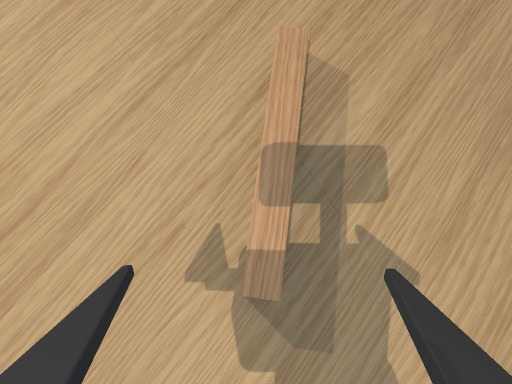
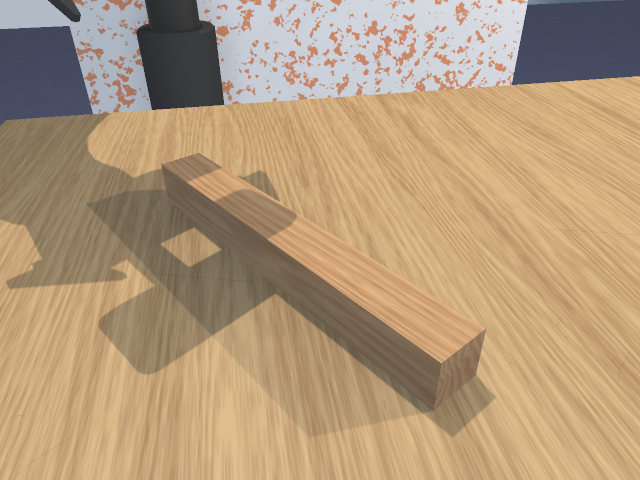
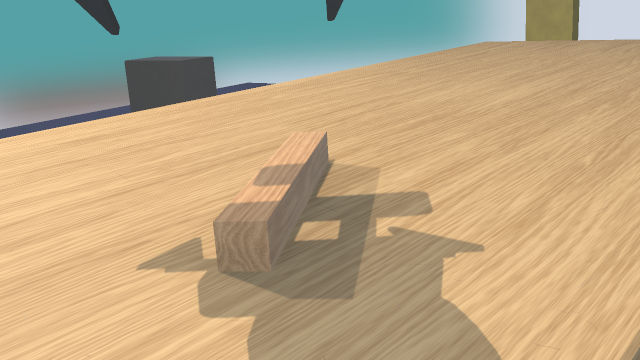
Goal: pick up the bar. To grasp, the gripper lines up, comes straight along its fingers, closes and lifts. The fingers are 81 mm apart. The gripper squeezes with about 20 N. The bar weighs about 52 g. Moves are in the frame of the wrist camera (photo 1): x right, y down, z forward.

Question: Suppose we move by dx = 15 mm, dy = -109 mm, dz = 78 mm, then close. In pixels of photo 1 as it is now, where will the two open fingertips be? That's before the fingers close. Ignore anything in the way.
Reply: (213, 45) and (355, 46)

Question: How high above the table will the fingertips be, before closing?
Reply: 53 mm

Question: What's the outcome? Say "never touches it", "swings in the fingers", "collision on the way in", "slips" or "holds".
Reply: never touches it

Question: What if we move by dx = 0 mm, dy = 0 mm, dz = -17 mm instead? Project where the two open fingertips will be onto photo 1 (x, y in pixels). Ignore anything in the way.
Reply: (108, 285) and (410, 289)

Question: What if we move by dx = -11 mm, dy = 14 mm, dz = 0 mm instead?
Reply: (100, 314) and (351, 317)

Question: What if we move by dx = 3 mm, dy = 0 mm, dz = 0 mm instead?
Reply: (142, 269) and (393, 273)

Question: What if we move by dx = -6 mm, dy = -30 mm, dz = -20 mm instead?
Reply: (78, 174) and (394, 177)

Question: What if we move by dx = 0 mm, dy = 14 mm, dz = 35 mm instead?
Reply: (165, 281) and (351, 283)

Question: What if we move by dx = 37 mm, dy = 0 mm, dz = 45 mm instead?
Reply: (250, 245) and (424, 247)

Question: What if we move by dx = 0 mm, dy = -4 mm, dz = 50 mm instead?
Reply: (174, 236) and (341, 238)

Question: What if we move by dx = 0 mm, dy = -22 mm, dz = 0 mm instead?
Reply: (133, 201) and (384, 204)
